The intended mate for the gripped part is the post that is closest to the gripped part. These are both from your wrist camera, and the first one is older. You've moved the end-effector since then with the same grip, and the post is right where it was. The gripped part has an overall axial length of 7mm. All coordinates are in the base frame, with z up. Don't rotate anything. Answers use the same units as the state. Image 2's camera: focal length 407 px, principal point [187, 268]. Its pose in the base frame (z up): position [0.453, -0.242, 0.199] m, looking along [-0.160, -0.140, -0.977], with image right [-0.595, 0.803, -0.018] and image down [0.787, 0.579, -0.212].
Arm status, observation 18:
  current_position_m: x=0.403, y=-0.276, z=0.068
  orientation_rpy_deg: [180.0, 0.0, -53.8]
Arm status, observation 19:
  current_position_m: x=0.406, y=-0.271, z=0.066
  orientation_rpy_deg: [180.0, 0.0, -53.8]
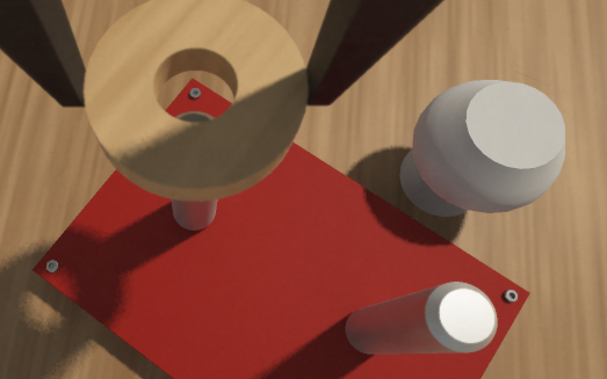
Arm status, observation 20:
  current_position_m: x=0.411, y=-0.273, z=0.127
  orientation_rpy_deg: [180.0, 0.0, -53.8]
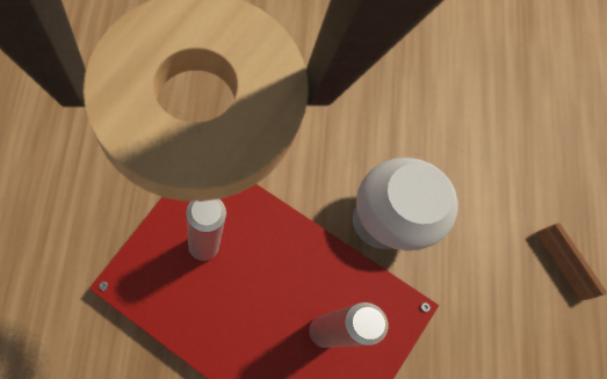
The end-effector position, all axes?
x=0.411, y=-0.273, z=0.127
